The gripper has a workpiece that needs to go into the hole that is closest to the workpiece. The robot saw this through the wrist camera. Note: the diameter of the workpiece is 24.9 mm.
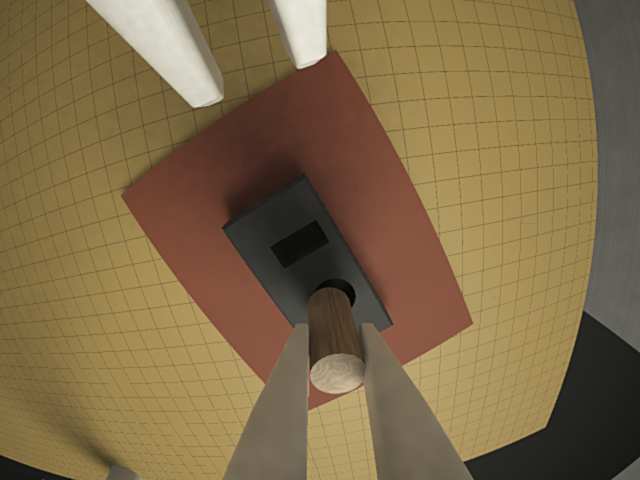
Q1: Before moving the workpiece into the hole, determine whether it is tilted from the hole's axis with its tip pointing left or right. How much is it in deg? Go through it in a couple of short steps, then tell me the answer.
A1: Tip at (328, 306)
50 mm back along its center line: (336, 363)
If it were straight, that would be at (338, 358)
The difference has a component of 2.5 px left
At about 2.22 px/mm, that's 2.5 / 2.22 = 1.1 mm
Its rear end leans asin(1.1 / 50) = 1° that way, so its tip points right
Answer: right, 1 deg
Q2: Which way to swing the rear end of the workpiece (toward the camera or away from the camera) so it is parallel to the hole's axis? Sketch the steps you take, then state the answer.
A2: If it were straight, the workpiece would be seen about 29° from end-on
It's seen about 32° from end-on
Its rear end leans 32 - 29 = 3° away from the camera, so its tip points toward the camera
Answer: toward
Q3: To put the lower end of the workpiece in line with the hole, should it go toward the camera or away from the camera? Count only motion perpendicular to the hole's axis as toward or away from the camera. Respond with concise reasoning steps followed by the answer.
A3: Tip at (328, 306), hole at (334, 298)
Gap along the axis ≈ 0.9 mm
Pushed straight in, it lands at (328, 305)
Its miss has a component of 5.9 px away from the camera
Scale that way ≈ 1.5 px/mm
Offset = 5.9 / 1.5 = 3.9 mm
Answer: toward
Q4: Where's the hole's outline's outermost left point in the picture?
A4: (313, 302)
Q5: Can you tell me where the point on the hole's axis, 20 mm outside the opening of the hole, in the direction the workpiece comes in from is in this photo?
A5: (338, 315)
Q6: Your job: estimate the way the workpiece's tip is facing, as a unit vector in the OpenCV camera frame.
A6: [-0.04, -0.35, 0.94]
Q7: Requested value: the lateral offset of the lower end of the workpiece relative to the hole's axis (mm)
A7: 5.8 mm
